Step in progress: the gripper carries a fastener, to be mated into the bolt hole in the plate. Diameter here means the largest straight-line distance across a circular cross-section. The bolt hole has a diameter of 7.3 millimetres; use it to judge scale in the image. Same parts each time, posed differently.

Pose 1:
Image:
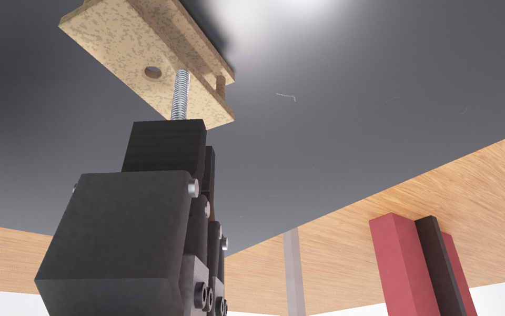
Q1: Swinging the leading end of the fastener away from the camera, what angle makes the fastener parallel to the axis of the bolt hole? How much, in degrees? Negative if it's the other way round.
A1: -8
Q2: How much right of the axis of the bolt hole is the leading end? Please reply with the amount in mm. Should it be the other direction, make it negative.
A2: 12.1
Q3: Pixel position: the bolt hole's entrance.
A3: (152,74)
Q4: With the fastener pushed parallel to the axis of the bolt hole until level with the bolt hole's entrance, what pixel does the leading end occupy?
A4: (183,73)
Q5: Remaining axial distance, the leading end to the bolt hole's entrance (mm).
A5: 0.5 mm

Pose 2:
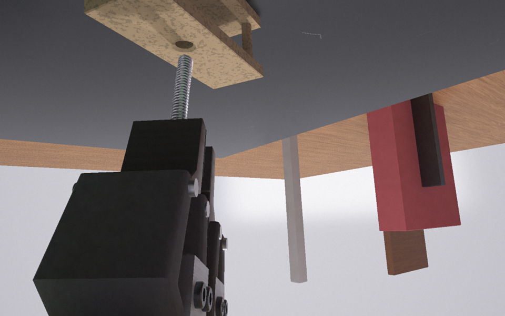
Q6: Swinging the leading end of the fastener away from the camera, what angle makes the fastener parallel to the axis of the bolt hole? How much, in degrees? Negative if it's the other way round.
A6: -17
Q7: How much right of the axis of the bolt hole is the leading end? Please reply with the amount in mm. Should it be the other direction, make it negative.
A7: 0.5
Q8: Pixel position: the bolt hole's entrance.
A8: (184,46)
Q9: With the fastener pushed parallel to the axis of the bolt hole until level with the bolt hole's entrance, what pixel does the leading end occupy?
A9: (185,49)
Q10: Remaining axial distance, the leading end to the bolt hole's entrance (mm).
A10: 4.5 mm

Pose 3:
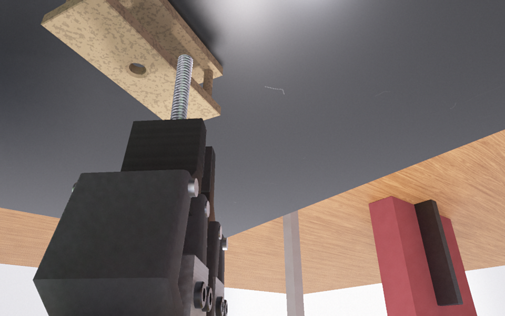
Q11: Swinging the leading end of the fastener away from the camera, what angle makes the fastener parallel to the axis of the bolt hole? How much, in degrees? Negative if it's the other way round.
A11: 0
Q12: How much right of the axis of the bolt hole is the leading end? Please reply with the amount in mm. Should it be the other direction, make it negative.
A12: 18.3
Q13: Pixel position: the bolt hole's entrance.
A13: (137,70)
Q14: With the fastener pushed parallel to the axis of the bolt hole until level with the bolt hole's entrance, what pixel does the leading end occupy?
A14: (186,55)
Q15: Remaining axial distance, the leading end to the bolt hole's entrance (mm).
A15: 2.2 mm

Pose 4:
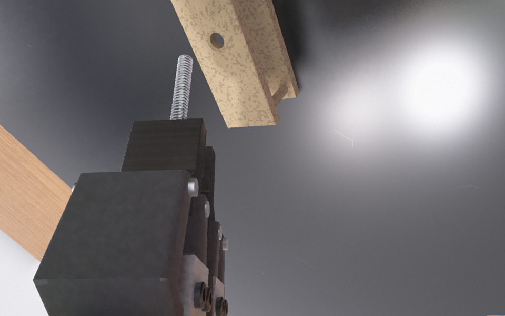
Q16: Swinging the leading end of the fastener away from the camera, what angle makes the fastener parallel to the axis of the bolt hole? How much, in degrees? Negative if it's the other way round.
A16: -8
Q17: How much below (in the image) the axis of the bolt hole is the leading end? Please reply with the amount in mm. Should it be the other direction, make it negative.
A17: -1.5
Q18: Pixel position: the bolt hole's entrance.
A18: (215,41)
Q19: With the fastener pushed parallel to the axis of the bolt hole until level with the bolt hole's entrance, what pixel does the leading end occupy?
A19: (211,40)
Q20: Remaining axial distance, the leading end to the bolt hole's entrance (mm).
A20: 19.7 mm

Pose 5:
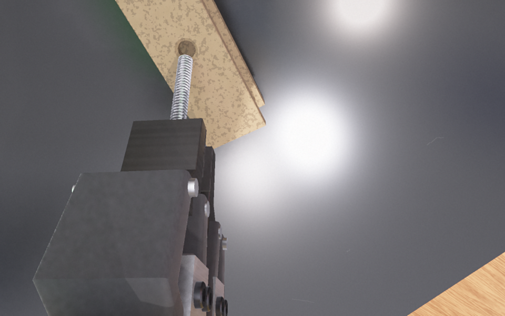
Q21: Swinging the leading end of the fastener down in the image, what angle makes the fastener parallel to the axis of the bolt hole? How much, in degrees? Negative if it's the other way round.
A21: 33
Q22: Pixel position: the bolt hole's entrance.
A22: (186,50)
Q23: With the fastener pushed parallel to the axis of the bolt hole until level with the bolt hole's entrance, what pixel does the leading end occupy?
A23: (186,57)
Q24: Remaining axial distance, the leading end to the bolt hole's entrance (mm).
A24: 2.7 mm

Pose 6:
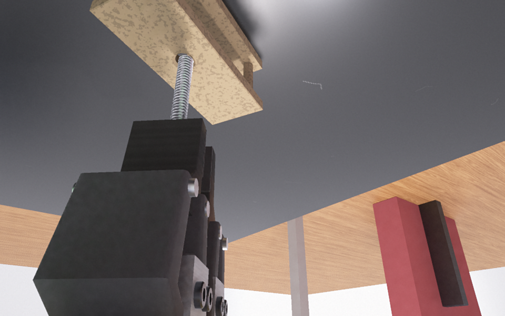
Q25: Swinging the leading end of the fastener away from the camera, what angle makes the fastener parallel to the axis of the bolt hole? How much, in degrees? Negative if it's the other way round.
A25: 0
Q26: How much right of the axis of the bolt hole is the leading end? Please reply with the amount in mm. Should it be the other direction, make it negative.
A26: 0.8
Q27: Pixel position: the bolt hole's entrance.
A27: (183,61)
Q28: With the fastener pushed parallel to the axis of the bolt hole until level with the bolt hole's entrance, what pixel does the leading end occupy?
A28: (186,59)
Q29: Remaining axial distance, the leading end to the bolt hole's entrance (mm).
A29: 0.2 mm

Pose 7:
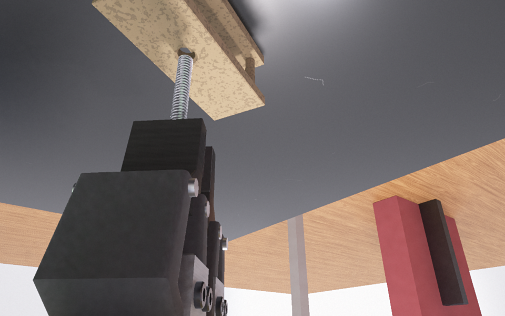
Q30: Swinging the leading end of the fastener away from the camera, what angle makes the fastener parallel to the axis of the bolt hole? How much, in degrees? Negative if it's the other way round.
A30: 0
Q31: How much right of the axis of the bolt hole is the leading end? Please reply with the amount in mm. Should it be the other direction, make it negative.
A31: 0.0
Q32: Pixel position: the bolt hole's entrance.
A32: (186,56)
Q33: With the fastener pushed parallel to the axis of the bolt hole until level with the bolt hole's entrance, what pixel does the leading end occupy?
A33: (186,56)
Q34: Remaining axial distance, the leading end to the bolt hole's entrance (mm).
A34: 1.7 mm

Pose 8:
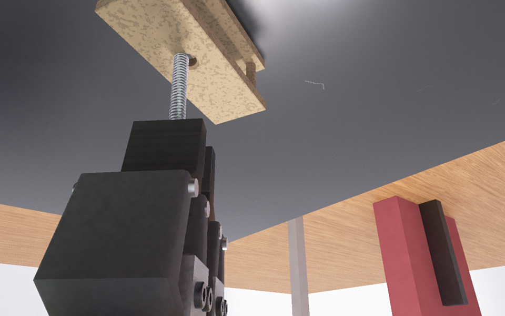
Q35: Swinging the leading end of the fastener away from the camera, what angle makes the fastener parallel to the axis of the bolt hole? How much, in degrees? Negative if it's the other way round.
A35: 1
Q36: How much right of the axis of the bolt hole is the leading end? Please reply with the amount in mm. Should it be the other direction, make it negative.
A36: -2.8
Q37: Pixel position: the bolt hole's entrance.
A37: (187,62)
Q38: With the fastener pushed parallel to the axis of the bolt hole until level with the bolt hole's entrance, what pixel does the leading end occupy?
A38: (181,56)
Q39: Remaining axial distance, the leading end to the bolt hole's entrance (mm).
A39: 0.5 mm
